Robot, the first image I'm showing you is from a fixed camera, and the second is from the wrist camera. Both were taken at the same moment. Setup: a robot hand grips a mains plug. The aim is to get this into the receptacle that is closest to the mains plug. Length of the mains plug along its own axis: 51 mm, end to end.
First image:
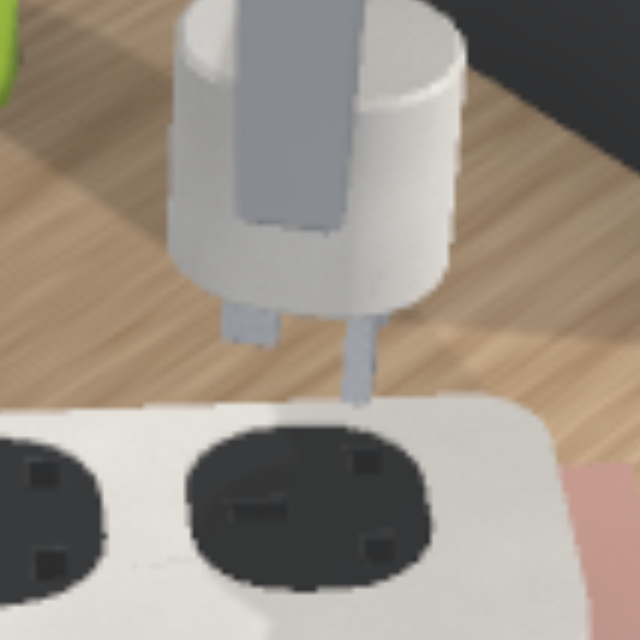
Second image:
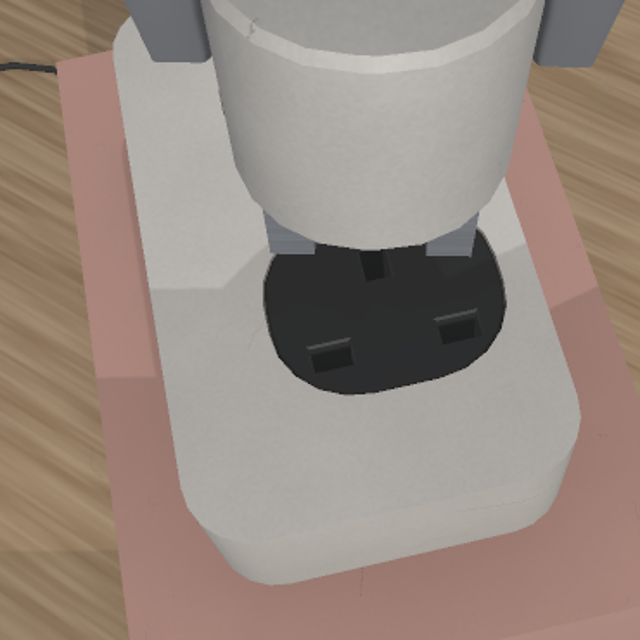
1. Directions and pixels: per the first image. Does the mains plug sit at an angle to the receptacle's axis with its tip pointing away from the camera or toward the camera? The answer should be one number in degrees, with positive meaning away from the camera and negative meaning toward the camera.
-3
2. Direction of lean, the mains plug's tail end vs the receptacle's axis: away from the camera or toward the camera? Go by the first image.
away
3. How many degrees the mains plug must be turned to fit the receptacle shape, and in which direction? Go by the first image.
14° counterclockwise
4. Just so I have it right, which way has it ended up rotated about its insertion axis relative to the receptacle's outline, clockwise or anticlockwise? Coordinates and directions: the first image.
Clockwise
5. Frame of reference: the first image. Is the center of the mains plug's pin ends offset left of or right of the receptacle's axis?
left
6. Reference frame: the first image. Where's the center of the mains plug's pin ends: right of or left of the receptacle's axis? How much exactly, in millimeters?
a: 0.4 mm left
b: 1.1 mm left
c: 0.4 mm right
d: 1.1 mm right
b
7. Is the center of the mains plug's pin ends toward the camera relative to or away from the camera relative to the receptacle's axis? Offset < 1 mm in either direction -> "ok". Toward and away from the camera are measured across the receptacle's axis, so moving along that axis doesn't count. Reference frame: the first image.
ok
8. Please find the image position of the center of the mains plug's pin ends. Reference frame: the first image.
(302,345)
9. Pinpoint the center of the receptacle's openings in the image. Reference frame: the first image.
(308,505)
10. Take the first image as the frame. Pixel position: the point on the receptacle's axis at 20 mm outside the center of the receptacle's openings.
(309,397)
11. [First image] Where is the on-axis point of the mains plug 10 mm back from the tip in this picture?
(305,287)
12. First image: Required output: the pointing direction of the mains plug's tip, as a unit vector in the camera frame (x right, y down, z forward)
[-0.13, 0.77, 0.62]
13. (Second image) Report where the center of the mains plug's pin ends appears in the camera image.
(371,187)
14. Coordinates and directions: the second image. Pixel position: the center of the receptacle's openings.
(383,293)
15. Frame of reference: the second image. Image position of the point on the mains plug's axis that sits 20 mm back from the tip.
(372,99)
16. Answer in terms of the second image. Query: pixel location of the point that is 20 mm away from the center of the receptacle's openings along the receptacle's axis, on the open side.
(377,228)
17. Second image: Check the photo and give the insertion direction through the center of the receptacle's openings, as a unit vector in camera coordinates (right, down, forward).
[0.06, 0.39, 0.92]
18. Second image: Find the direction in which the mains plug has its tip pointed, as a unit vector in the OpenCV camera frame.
[0.00, 0.35, 0.94]
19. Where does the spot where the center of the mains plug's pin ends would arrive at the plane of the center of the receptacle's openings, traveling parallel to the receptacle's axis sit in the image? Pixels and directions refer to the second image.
(381,288)
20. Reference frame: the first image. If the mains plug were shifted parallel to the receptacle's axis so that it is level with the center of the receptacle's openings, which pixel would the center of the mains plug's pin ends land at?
(301,505)
